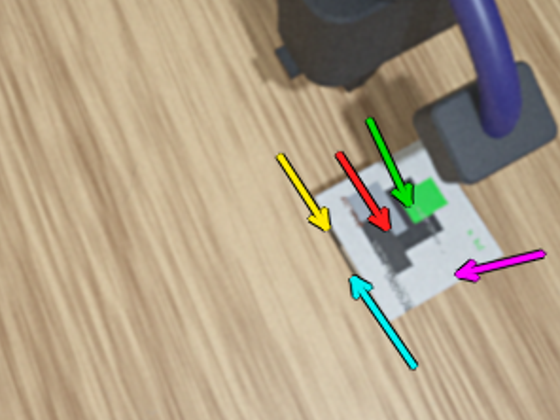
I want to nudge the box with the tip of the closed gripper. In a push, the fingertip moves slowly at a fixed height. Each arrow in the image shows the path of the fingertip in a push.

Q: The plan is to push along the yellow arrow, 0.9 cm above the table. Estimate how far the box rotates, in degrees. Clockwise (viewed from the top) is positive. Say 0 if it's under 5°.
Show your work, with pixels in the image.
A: The push goes from (280, 156) to (326, 227).
In the image, it goes mostly down.
The center of mass is at (404, 230).
The push's line passes left of the center of mass.
Pushing down, left of the center of mass, turns it counterclockwise.
Answer: -13
